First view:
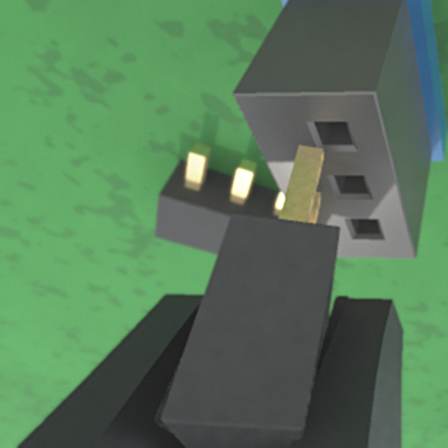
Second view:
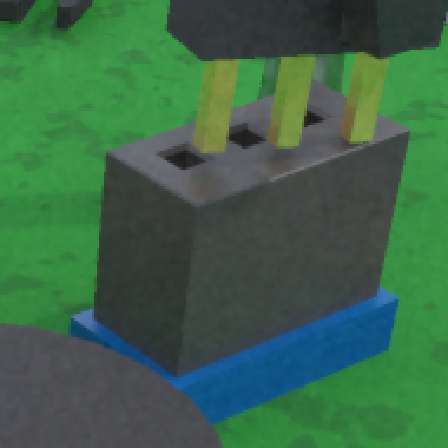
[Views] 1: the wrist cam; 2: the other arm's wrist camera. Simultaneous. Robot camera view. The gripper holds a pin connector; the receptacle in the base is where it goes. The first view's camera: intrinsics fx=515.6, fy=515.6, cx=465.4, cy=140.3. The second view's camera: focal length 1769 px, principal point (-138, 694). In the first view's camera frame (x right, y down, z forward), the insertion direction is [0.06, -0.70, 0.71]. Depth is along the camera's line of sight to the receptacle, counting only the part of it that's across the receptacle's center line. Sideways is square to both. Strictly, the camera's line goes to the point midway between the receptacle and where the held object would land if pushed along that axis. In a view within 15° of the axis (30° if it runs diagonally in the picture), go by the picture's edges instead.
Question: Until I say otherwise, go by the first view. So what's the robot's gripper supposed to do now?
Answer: Swing the pin connector's back end 5° left and 4° towards the camera, pivoting on its leading end. Turn it 18° counterclockwise, as seen from its back end. Move the pin connector 0.60 cm right and 0.37 cm towards the camera. Then guide it straight in.
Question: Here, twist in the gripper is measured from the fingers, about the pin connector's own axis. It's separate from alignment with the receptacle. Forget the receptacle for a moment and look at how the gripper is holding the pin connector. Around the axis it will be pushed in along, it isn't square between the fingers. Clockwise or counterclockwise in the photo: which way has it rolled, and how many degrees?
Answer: clockwise, 18 degrees
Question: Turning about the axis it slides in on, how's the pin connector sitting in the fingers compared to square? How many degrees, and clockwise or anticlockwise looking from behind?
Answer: 18 degrees clockwise
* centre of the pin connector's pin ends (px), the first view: (309, 196)
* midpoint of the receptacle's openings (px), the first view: (350, 187)
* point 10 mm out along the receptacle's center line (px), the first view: (336, 237)
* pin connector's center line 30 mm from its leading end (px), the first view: (263, 386)
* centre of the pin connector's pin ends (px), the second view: (282, 142)
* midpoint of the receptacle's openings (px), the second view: (245, 134)
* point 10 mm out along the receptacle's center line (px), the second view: (254, 71)
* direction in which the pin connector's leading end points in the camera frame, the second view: [-0.03, 0.78, 0.62]
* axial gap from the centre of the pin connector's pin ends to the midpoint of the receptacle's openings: 0.13 cm
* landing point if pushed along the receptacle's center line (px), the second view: (281, 150)
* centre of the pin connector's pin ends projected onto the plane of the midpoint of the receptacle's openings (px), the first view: (311, 190)
